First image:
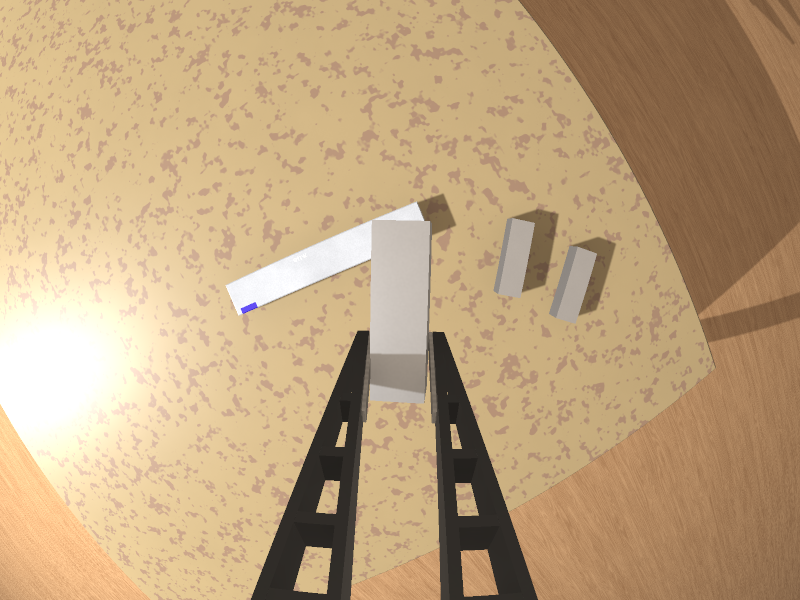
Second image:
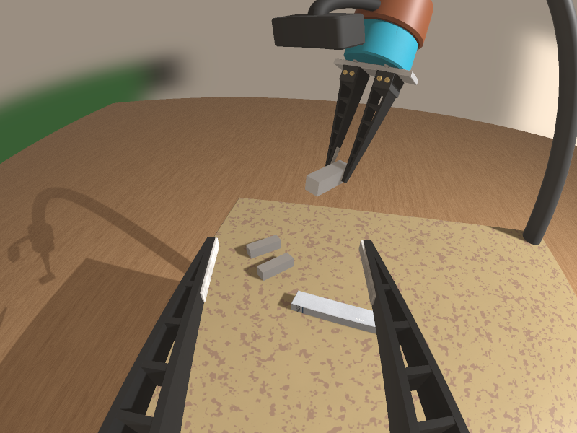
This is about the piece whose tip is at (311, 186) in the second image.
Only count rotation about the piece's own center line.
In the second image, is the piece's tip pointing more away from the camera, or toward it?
Toward
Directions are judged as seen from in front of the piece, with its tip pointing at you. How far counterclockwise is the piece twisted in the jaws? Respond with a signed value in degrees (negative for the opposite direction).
-6
